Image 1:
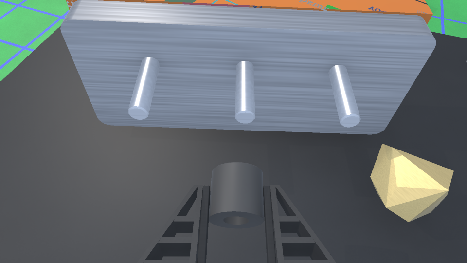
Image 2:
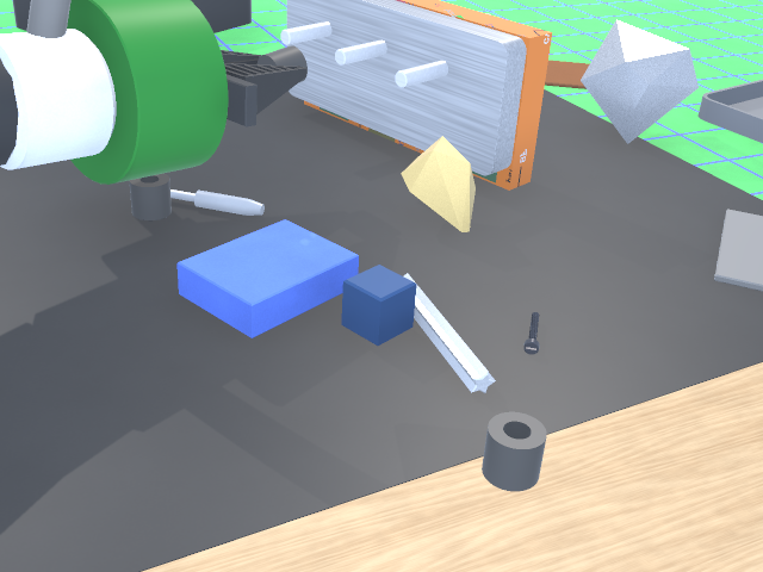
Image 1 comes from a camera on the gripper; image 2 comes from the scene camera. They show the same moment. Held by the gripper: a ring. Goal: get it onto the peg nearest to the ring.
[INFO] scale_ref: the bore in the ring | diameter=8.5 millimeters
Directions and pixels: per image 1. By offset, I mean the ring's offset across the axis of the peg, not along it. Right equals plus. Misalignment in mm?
-3 mm

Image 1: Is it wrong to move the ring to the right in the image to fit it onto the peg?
No

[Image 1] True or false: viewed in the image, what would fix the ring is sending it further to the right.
True

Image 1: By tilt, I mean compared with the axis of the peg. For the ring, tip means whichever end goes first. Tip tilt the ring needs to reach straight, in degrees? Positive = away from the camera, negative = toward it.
+6°

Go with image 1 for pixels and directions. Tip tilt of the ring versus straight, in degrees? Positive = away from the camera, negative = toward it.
-6°
